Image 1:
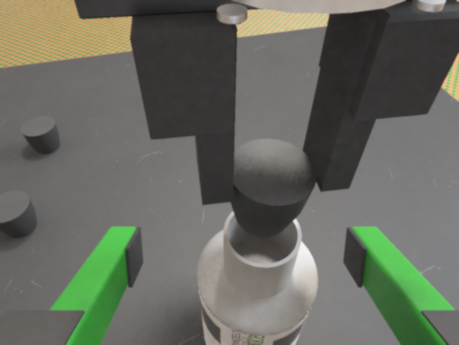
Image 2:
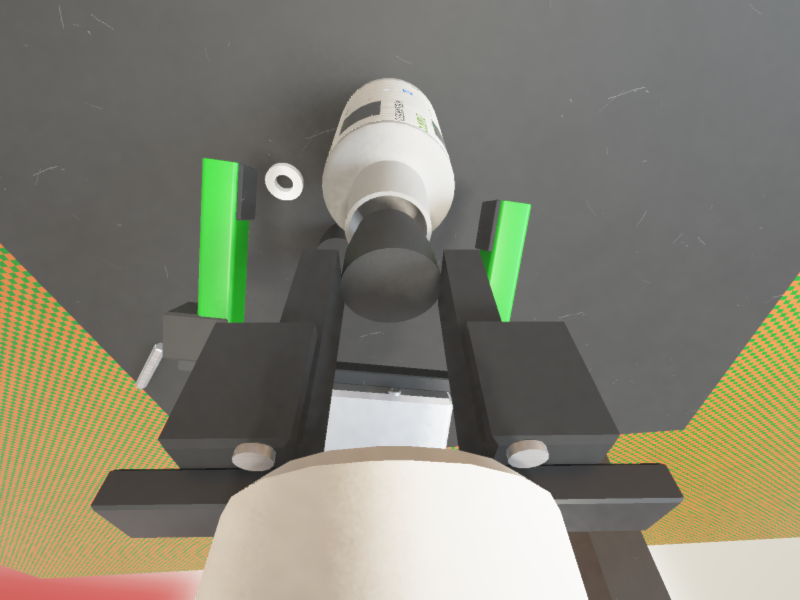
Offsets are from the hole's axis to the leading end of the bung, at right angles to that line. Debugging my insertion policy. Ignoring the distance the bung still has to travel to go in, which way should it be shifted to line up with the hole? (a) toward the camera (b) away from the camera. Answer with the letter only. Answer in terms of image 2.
b
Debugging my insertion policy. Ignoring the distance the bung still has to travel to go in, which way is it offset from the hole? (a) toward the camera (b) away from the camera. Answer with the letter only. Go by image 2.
a
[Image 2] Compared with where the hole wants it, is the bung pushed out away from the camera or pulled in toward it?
Pulled in
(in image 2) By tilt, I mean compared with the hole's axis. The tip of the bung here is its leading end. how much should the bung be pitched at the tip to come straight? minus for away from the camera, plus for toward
-3°
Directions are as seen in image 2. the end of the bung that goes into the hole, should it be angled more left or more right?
right
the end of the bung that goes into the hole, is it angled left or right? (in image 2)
left
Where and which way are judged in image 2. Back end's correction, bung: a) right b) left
b
